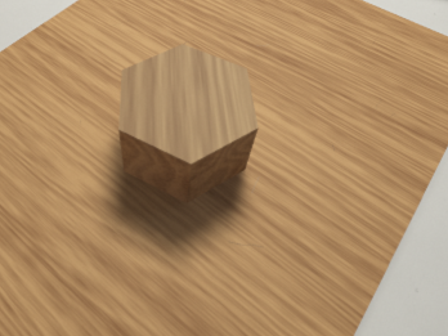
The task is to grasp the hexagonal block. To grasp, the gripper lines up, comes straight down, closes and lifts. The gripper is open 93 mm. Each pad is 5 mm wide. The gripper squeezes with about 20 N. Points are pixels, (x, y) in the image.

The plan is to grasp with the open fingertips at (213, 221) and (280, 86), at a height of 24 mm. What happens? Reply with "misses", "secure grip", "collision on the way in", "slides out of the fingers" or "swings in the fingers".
slides out of the fingers
